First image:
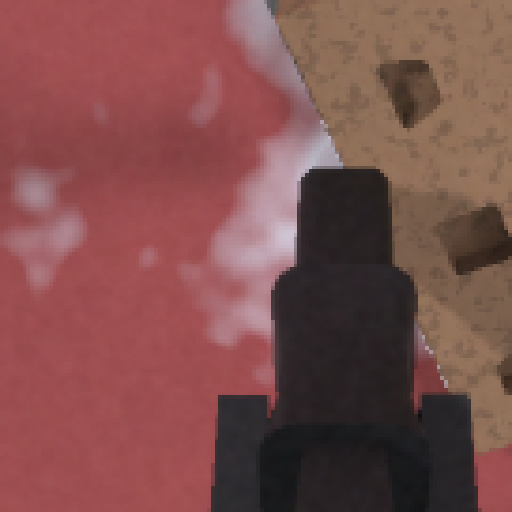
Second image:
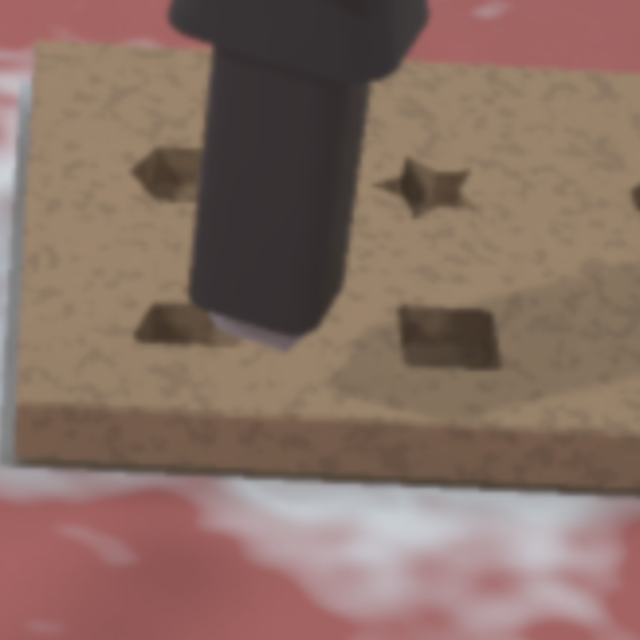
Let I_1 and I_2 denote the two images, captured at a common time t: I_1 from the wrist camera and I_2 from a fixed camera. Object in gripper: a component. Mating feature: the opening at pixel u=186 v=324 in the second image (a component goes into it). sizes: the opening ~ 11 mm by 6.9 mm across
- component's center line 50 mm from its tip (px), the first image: (344, 415)
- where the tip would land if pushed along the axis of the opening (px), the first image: (344, 158)
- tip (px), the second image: (261, 329)
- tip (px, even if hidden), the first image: (344, 192)
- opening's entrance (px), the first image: (412, 90)

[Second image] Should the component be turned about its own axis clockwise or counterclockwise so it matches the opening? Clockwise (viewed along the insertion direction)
counterclockwise

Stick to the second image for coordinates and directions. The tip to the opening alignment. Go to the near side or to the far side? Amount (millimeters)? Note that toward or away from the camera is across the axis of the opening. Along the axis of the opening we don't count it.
far side, 12 mm

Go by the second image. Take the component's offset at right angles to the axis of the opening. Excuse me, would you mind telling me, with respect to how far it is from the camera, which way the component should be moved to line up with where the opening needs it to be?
Farther from the camera
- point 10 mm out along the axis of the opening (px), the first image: (415, 121)
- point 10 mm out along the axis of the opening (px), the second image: (194, 246)
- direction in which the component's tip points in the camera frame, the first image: [0.00, -0.57, 0.82]
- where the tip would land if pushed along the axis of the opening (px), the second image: (251, 410)
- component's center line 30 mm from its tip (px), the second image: (291, 72)

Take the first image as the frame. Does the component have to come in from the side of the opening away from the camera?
Yes

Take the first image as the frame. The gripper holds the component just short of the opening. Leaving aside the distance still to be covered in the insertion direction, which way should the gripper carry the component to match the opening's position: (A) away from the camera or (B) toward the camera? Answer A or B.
B
